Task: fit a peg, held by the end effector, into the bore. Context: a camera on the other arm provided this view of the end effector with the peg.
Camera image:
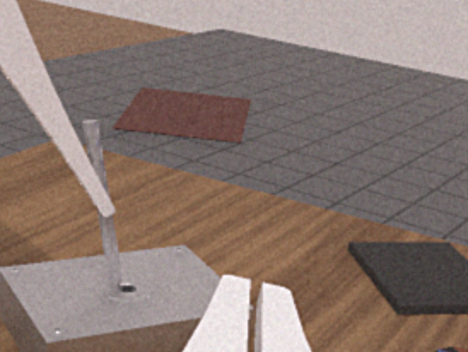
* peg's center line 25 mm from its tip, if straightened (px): [119, 225]
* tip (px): [116, 286]
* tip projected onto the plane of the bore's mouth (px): [116, 287]
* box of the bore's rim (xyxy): [117, 283, 136, 292]
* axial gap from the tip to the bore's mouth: 0 mm
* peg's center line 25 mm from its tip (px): [106, 225]
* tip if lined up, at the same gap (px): [127, 287]
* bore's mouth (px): [127, 287]
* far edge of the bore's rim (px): [127, 283]

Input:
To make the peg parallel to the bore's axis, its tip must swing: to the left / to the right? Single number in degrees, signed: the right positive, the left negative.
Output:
-10.6

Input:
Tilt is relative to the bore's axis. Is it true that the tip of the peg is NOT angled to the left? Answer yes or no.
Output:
yes
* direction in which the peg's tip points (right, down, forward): [0.10, 0.91, 0.41]

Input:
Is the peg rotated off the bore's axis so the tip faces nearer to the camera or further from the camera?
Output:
nearer
